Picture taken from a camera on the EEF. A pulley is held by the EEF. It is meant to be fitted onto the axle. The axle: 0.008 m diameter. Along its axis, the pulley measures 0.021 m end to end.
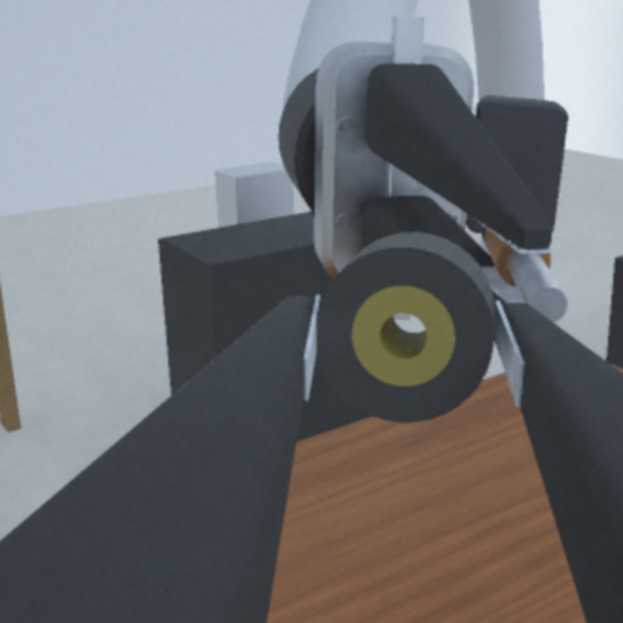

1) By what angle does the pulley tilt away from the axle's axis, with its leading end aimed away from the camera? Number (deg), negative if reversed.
9
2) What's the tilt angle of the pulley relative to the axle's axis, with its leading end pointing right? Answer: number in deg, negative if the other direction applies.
5
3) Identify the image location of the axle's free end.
(548, 305)
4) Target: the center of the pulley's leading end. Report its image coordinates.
(413, 311)
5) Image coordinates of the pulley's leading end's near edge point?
(388, 235)
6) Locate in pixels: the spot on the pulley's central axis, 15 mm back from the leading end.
(406, 329)
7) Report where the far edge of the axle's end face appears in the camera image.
(553, 322)
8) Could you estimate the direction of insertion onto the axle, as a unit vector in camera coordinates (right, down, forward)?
[0.01, -0.30, 0.95]
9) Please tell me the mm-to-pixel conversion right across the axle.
4.9
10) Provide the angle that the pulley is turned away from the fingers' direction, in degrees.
10
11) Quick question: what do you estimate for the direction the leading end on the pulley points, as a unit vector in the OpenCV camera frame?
[0.14, -0.19, 0.97]
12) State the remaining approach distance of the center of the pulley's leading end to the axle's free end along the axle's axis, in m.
0.0036 m
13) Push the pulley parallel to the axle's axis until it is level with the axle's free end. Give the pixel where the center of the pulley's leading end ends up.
(413, 306)
